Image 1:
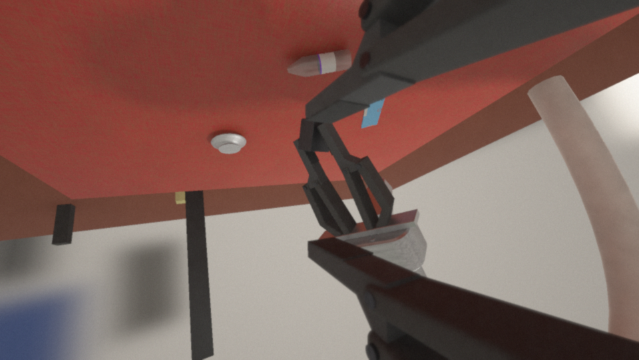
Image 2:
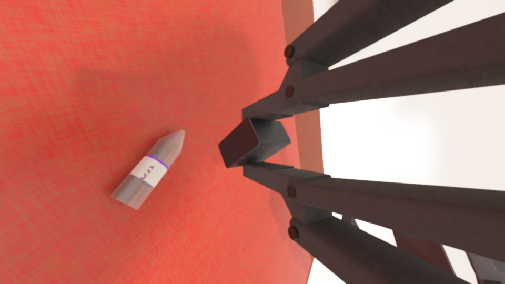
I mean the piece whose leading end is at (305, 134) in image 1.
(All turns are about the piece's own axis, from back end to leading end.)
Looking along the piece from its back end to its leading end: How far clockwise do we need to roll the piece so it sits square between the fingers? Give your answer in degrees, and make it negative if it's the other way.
29
